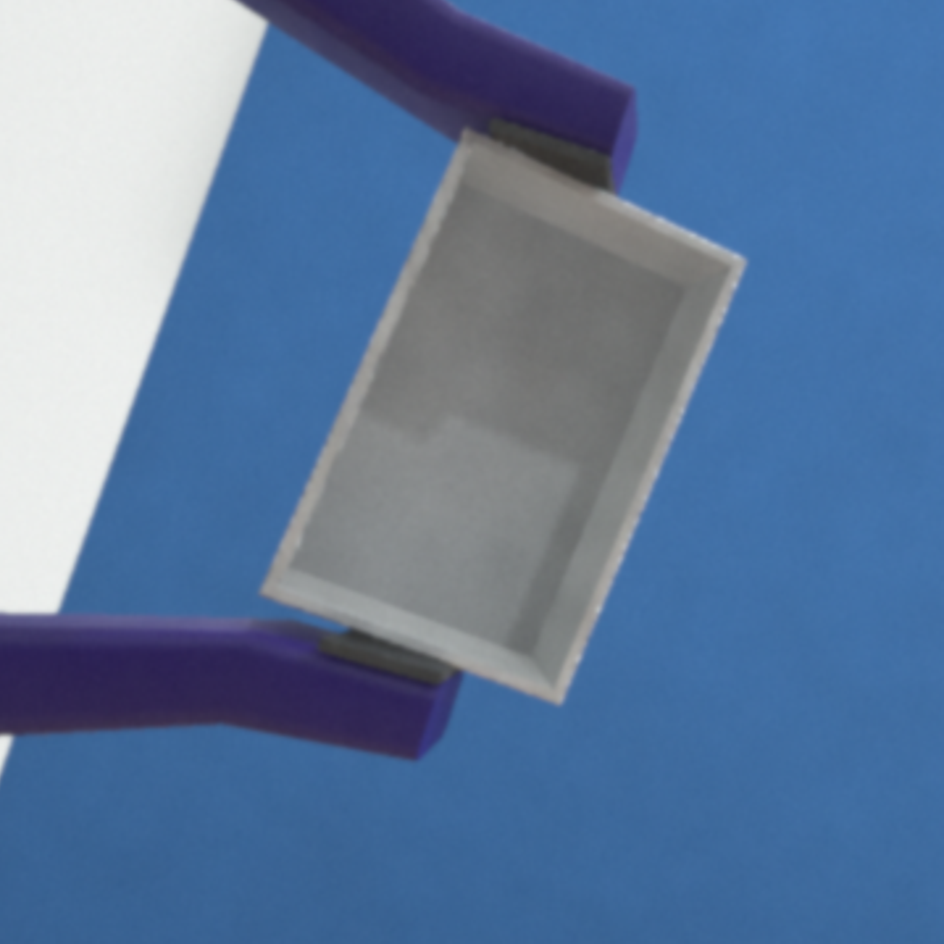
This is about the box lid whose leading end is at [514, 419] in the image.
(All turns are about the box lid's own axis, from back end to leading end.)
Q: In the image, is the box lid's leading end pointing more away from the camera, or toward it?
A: Toward
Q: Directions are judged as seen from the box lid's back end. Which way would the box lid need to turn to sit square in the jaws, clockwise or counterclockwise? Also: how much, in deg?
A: 5 degrees clockwise
